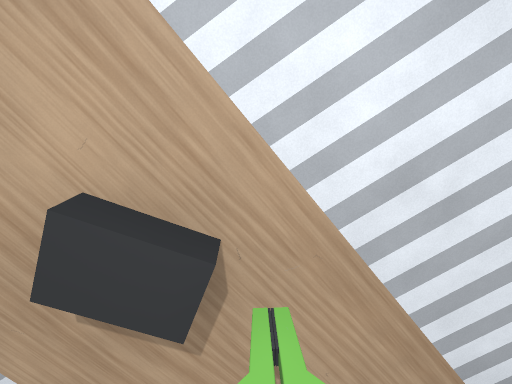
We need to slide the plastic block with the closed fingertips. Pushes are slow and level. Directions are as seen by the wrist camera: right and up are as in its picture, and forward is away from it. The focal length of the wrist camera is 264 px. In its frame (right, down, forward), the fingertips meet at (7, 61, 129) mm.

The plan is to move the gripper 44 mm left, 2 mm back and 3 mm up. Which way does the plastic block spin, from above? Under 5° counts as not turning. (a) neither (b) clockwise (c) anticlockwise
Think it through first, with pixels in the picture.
The push goes from (270, 315) to (179, 312).
In the picture, it goes mostly left.
The center of mass is at (132, 268). Projected to the push's height, it's at (129, 272).
The push's line passes below the center of mass.
Pushing left, below the center of mass, turns it clockwise.
Answer: b

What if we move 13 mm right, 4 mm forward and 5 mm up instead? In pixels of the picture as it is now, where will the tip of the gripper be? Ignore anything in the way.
(295, 302)

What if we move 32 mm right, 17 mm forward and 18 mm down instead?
(326, 334)
